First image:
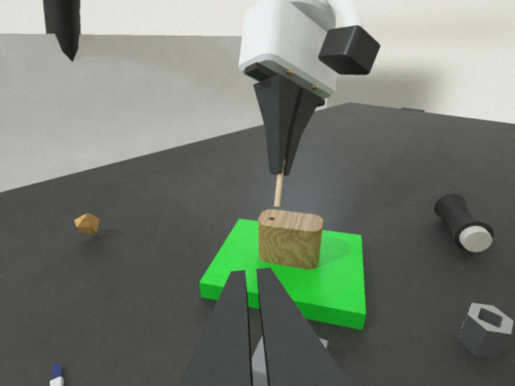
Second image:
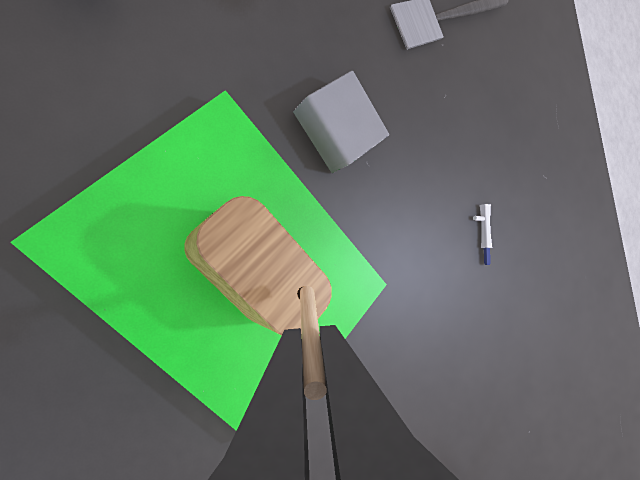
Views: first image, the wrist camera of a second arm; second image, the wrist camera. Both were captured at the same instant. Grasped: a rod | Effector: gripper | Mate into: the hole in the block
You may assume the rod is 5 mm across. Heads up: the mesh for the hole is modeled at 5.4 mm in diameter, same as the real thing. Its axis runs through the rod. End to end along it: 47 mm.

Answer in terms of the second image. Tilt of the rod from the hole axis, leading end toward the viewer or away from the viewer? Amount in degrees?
19° away

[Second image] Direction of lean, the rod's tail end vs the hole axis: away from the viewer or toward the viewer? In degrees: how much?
19° toward

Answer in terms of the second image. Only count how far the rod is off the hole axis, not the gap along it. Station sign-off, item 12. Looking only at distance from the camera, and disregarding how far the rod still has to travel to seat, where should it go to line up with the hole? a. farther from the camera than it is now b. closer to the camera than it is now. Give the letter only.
a

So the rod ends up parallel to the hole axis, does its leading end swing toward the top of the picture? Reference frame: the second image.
No

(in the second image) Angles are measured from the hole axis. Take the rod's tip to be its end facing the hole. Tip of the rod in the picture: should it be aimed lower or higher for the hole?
lower
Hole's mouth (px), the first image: [271, 218]
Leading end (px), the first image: [276, 206]
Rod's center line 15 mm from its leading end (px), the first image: [278, 189]
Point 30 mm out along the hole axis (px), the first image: [272, 188]
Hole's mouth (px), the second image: [303, 293]
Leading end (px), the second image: [307, 292]
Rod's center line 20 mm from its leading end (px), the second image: [309, 323]
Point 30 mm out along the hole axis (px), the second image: [344, 299]
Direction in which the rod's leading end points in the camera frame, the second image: [-0.07, -0.32, 0.95]
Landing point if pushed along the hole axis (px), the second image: [293, 290]
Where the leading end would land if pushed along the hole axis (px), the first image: [276, 218]
